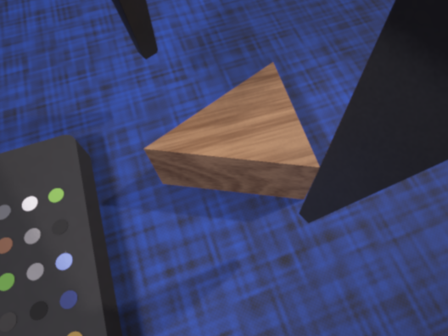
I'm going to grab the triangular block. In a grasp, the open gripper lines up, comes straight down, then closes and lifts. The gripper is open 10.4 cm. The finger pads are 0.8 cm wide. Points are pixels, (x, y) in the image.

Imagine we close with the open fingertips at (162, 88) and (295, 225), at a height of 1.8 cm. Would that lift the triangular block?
Yes
